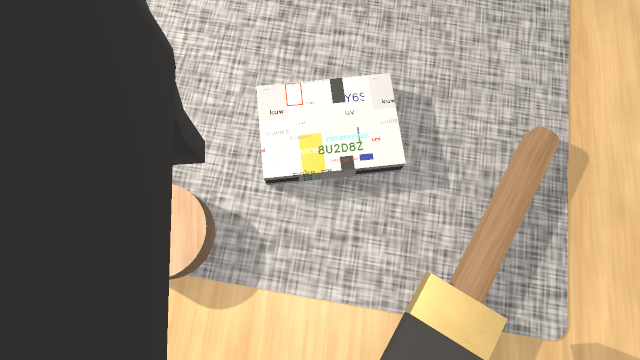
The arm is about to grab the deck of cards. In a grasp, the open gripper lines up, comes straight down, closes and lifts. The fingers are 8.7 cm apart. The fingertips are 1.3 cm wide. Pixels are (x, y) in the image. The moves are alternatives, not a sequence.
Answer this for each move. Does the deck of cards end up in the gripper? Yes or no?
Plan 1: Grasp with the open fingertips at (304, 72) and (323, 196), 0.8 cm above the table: Yes
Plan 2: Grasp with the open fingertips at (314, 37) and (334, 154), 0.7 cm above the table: No
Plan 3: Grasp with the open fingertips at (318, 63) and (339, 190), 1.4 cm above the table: Yes
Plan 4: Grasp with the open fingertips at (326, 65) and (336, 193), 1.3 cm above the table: Yes
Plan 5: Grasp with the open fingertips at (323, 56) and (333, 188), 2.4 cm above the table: No
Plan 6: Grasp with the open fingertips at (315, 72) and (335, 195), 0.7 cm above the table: Yes
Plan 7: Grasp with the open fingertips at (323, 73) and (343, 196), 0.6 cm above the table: Yes
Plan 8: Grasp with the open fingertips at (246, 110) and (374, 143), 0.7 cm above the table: No
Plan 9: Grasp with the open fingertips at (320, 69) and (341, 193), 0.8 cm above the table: Yes
